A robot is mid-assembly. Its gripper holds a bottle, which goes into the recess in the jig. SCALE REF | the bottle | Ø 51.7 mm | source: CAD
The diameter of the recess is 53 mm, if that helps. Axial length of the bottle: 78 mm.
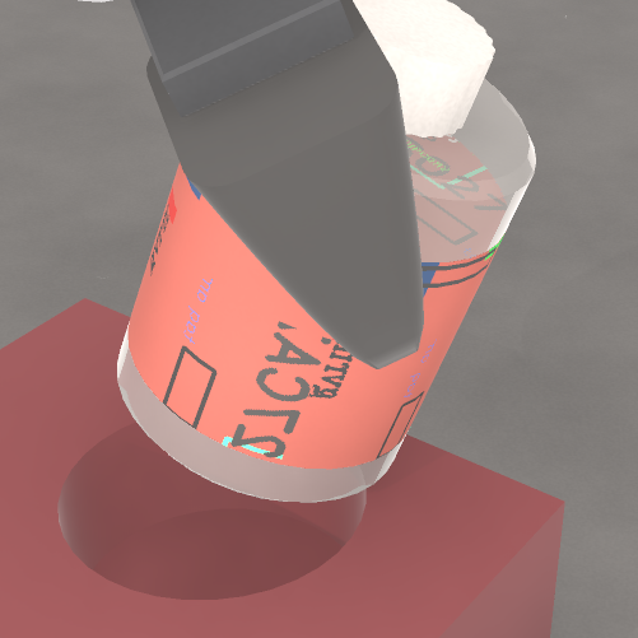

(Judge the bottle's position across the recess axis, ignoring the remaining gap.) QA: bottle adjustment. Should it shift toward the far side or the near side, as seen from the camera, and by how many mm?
Near side, 13.1 mm

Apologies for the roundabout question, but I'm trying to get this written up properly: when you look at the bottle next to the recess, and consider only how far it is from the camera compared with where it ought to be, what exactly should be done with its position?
Move it closer to the camera

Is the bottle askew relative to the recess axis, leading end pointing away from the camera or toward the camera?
away

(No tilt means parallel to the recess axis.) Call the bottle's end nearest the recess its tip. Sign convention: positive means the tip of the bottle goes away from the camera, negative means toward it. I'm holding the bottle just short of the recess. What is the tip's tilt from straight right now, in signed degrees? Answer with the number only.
4

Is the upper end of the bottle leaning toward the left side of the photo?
No

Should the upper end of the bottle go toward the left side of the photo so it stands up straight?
Yes

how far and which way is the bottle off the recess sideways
8.7 mm right
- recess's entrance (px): x=214, y=494
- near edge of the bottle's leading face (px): x=262, y=498
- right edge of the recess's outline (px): x=365, y=484
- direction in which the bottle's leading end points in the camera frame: [-0.37, 0.72, 0.58]
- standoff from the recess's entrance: 8.8 mm
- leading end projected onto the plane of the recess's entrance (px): x=260, y=445
